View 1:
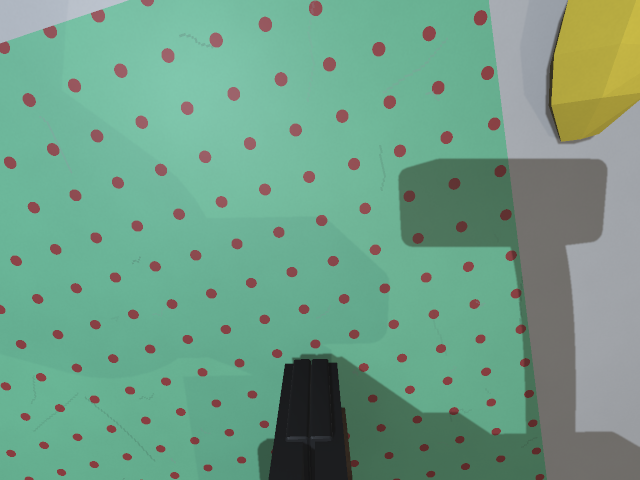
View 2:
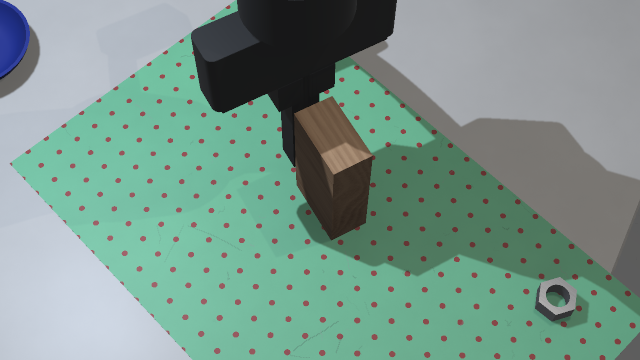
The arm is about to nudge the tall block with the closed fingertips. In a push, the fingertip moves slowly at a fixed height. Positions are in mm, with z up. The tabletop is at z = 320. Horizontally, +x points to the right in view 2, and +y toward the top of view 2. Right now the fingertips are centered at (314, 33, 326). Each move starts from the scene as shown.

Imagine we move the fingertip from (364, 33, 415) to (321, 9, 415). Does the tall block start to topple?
Yes.

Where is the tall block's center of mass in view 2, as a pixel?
(331, 171)

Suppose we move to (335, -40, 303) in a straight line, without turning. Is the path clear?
No
